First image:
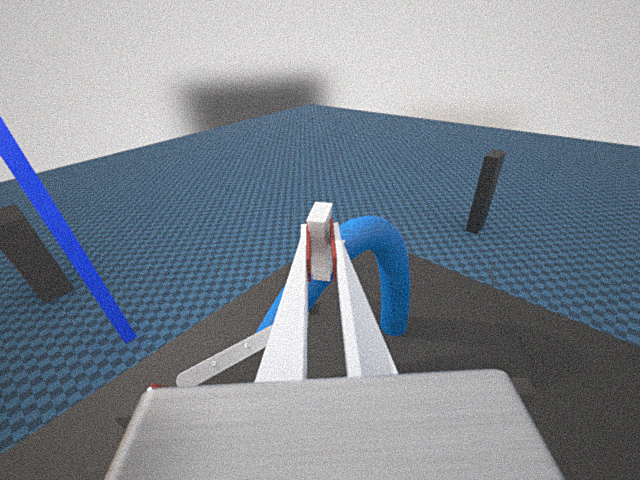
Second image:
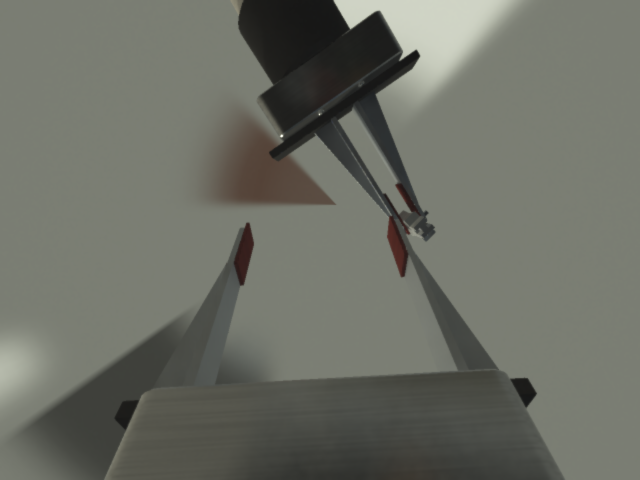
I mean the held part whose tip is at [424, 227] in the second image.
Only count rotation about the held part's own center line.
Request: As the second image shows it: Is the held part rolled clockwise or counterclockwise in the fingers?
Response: Counterclockwise
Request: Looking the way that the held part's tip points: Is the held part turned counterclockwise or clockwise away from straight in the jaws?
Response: Clockwise
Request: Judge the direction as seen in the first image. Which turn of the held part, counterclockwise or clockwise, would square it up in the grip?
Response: Counterclockwise
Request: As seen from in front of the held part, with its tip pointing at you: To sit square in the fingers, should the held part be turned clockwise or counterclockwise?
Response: Clockwise
